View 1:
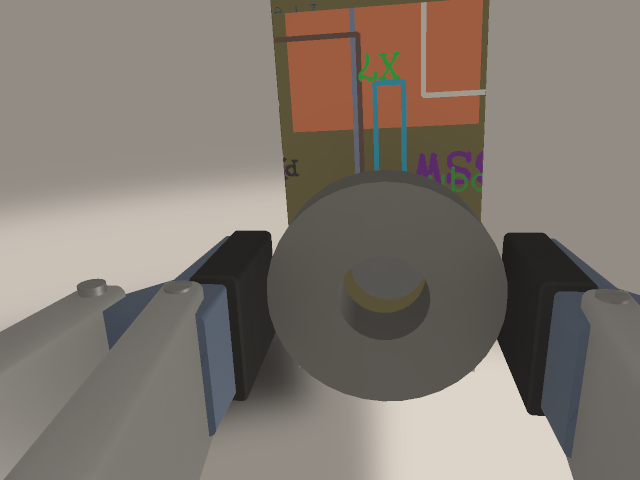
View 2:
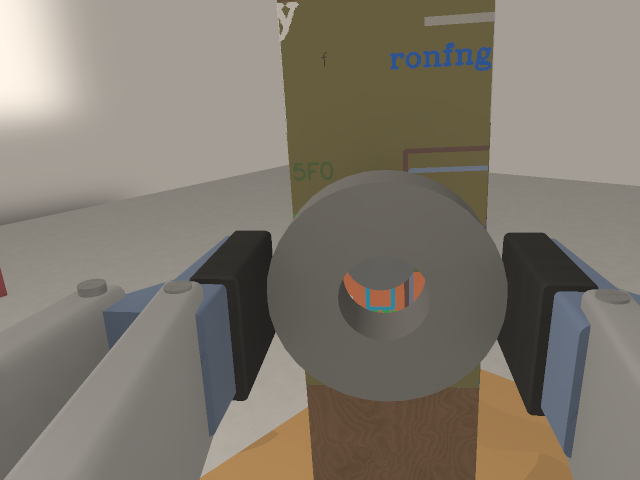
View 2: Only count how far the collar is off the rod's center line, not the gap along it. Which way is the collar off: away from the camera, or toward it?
away
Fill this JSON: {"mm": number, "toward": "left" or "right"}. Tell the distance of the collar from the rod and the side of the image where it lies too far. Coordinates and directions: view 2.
{"mm": 1, "toward": "right"}
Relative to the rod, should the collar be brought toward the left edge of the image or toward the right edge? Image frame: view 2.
It should be brought toward the left edge.
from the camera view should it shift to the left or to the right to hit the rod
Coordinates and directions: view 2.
to the left
